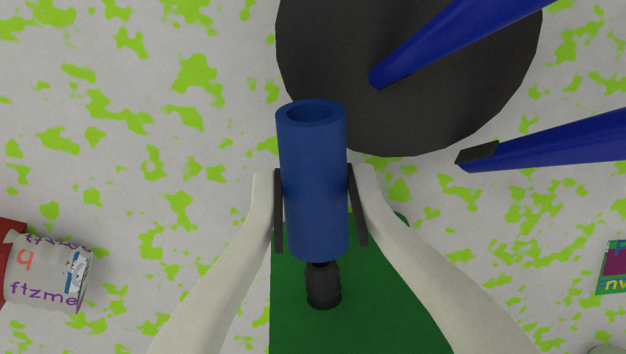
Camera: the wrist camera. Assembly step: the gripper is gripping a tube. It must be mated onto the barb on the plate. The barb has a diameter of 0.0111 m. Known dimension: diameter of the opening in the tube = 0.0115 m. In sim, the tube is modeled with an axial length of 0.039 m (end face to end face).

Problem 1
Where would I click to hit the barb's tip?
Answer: (320,261)

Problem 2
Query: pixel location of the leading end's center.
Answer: (318,243)

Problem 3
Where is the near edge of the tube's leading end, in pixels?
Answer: (320,263)

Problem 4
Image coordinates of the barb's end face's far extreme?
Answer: (319,253)

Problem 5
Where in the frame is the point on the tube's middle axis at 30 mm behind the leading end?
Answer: (312,147)

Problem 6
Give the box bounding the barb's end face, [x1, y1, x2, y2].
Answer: [306, 252, 334, 271]

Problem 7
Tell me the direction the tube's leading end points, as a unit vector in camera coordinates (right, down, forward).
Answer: [0.06, 0.86, 0.50]

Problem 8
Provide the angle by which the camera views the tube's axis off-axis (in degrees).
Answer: 53°

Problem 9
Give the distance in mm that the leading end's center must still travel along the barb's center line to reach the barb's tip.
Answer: 12.4 mm

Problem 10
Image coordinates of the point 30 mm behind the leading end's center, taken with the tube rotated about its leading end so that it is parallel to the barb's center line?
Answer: (307,147)

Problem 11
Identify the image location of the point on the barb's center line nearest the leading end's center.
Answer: (316,228)

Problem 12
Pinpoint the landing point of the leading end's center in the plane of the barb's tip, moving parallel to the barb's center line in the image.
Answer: (322,278)

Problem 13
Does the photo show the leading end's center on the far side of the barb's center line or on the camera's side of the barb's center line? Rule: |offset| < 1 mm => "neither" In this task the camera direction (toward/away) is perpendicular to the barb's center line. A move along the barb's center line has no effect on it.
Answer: camera's side

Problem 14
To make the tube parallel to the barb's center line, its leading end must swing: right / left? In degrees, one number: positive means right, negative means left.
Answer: 2
